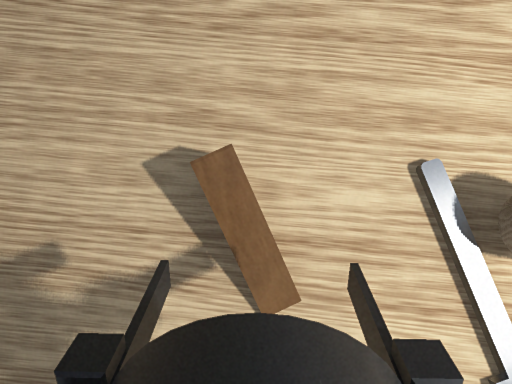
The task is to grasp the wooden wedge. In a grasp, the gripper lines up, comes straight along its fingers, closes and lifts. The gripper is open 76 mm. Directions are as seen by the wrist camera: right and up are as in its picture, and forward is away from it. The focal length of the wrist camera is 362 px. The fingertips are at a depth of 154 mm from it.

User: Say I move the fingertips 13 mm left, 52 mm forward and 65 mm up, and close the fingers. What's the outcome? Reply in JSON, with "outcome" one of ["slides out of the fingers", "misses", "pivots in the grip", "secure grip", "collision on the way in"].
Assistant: {"outcome": "slides out of the fingers"}

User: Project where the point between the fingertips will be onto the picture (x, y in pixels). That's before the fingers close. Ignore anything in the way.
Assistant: (235, 138)

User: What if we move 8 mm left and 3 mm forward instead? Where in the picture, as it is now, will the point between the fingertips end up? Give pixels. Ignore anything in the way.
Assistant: (241, 271)

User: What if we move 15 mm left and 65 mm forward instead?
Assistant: (233, 249)
